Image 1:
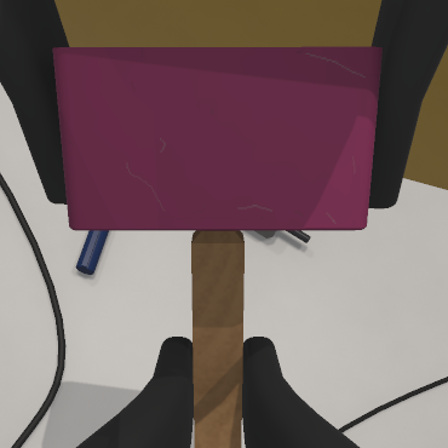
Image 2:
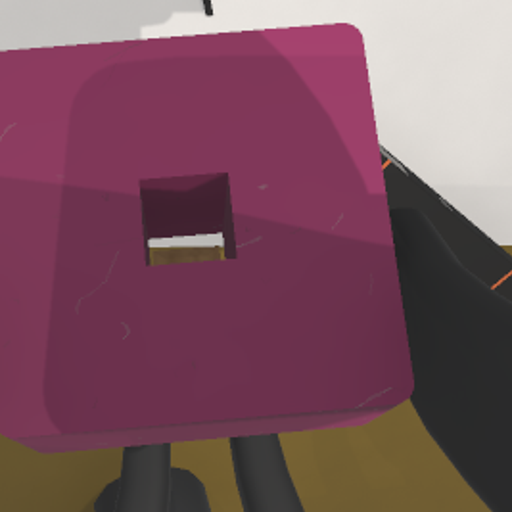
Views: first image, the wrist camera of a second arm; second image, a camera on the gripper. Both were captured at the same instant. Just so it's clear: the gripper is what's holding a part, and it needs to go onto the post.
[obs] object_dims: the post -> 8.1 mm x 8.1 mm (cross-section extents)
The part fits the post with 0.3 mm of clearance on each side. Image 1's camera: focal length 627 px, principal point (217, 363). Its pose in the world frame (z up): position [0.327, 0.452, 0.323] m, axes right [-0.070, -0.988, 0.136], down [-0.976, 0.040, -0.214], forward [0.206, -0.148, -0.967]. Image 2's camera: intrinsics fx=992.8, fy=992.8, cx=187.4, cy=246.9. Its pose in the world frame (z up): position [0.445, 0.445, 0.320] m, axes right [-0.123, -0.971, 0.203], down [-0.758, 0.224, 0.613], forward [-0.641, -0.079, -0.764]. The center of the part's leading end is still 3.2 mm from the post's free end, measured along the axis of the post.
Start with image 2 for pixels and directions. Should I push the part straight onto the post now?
Yes. It's lined up and straight, so guide it straight on.
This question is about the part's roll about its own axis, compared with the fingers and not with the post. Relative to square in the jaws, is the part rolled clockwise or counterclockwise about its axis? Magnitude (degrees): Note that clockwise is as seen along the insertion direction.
5° counterclockwise
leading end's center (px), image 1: (217, 207)
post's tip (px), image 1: (217, 228)
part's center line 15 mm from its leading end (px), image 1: (217, 101)
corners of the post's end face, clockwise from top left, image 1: (202, 225), (233, 225), (234, 231), (201, 231)
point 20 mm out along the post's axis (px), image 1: (217, 87)
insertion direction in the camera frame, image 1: [0.00, 0.92, 0.38]
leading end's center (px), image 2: (188, 272)
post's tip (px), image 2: (188, 277)
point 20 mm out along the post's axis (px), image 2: (187, 229)
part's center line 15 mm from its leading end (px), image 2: (187, 235)
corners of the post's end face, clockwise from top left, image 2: (165, 259), (208, 255), (212, 296), (169, 300)
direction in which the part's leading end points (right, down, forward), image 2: [0.01, 0.27, 0.96]
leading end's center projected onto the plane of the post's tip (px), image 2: (188, 278)
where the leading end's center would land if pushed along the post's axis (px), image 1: (217, 228)
